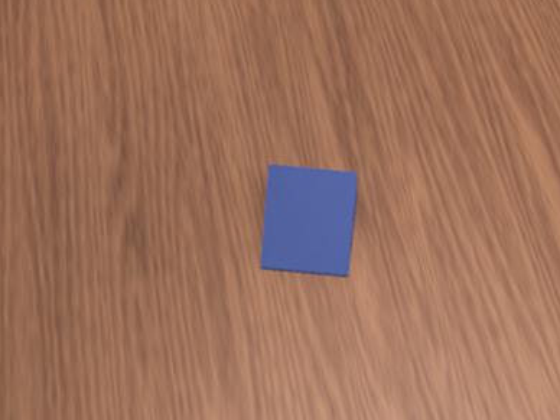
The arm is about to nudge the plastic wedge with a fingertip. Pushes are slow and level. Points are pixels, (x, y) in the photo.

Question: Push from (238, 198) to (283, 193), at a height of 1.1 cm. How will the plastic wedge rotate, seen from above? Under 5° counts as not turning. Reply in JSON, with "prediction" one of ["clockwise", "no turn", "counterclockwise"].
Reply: {"prediction": "clockwise"}

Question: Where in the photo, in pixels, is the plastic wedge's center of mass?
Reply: (310, 214)

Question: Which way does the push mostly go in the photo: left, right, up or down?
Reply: right
